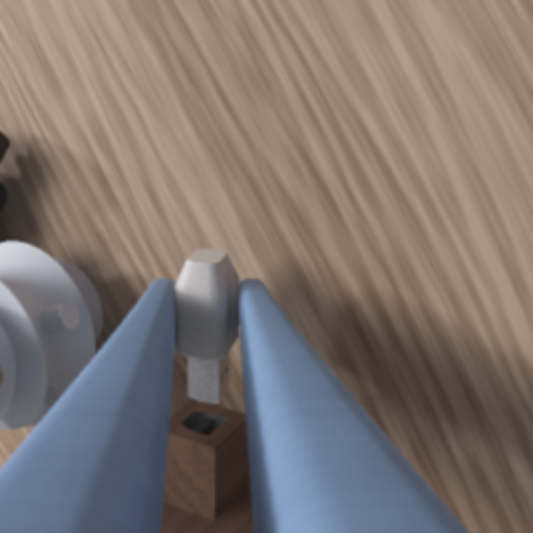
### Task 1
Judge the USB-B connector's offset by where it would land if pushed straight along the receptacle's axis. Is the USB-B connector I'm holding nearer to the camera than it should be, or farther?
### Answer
It's farther than it should be.

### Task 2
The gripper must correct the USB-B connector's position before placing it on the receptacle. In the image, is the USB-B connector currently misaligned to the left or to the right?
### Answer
To the right

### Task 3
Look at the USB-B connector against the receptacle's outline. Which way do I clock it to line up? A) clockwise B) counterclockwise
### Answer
A

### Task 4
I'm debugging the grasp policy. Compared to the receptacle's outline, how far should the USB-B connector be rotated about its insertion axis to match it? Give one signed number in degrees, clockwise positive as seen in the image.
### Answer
13°
